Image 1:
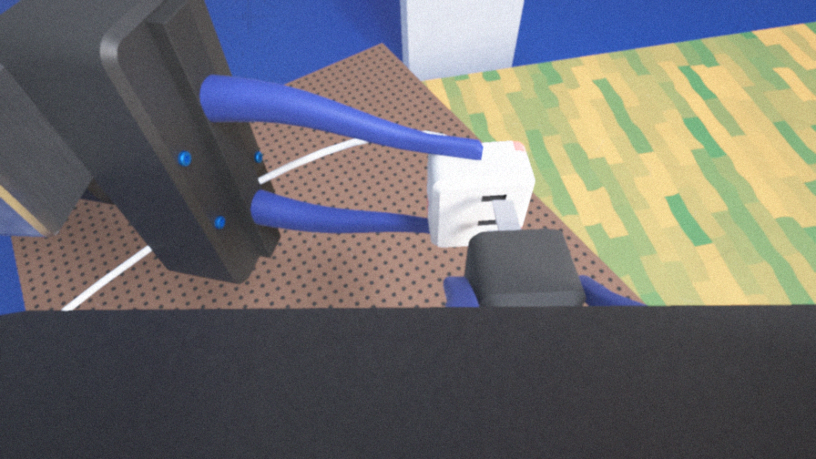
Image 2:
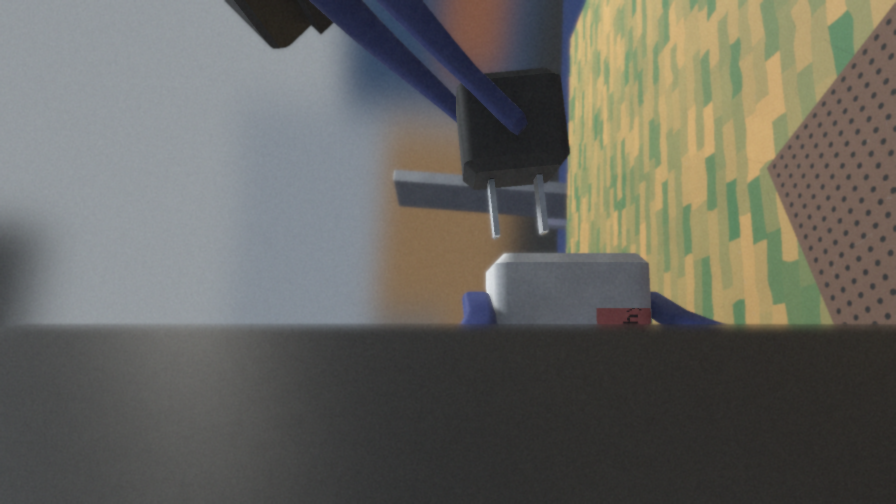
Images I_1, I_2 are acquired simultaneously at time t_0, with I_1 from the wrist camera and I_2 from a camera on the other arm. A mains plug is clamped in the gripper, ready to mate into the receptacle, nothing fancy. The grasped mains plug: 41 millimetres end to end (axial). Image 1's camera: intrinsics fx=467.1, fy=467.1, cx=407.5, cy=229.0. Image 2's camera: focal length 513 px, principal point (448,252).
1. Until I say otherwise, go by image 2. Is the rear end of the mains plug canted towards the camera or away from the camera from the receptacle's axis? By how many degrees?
Towards, 2.2°
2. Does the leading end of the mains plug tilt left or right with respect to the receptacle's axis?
Right
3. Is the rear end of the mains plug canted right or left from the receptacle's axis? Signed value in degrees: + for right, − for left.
-5.2
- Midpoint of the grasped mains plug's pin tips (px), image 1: (499,215)
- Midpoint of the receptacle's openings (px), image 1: (491,210)
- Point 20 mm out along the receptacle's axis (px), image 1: (503,261)
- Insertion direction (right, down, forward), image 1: [-0.07, -0.80, 0.60]
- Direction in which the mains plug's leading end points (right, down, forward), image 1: [-0.04, -0.74, 0.68]
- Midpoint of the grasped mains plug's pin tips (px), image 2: (520,236)
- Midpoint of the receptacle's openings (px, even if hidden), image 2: (542,261)
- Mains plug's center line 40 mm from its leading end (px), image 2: (504,91)
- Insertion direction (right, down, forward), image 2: [0.00, 0.99, -0.12]
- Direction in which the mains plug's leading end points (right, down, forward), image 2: [0.09, 0.99, -0.10]
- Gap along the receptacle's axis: 6.7 mm
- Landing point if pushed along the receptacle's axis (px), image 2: (520,261)
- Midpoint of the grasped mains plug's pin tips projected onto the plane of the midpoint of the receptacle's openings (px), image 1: (495,199)
